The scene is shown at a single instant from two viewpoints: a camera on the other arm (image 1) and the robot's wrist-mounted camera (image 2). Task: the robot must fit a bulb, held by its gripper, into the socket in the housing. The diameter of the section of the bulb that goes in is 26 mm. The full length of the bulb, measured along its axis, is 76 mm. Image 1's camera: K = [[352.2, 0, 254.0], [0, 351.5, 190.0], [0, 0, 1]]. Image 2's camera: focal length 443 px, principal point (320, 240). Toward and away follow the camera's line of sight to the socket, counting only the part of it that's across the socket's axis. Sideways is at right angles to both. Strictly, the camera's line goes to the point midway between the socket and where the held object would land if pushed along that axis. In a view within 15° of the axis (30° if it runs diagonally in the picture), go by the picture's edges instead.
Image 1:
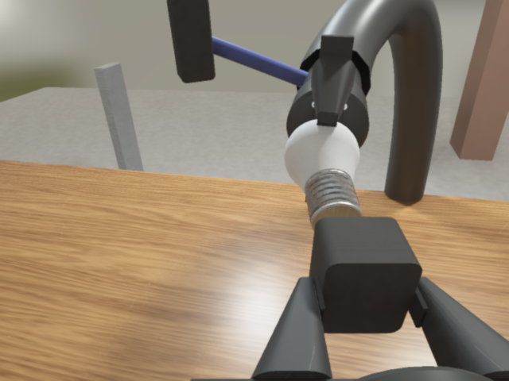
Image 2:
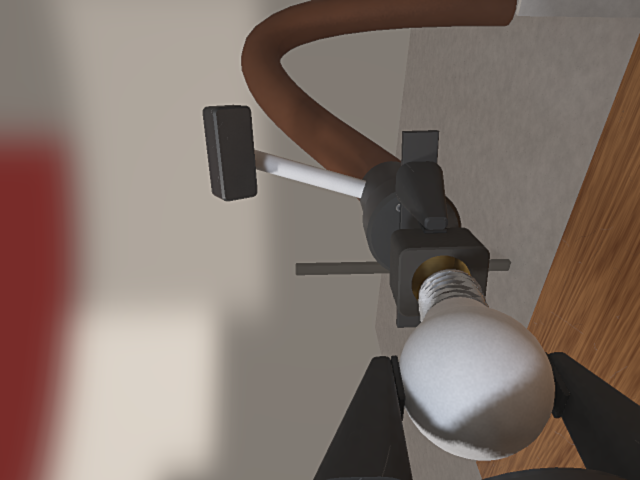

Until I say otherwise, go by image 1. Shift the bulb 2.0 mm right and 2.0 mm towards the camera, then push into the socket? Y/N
No. That move goes the wrong way. Swing the bulb's rear end 2.8° left and 7.5° away from the camera, pivoting on its leading end. Shift the bulb 2.0 mm right and 2.0 mm away from the camera. Then guide it straight in.
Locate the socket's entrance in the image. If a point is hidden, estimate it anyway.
(350, 250)
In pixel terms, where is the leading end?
(337, 222)
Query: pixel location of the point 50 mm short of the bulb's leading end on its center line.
(322, 160)
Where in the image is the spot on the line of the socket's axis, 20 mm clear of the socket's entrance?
(341, 221)
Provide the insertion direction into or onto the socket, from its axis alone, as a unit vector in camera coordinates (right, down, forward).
[0.00, 0.56, -0.83]
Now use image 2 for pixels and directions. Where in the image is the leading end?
(449, 296)
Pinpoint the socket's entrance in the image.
(441, 282)
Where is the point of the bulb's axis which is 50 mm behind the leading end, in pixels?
(469, 370)
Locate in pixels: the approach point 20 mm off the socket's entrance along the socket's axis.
(453, 304)
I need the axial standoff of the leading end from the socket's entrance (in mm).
17.8 mm
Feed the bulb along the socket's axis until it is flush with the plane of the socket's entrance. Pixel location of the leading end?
(438, 277)
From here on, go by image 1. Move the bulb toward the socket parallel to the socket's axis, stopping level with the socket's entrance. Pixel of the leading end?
(344, 248)
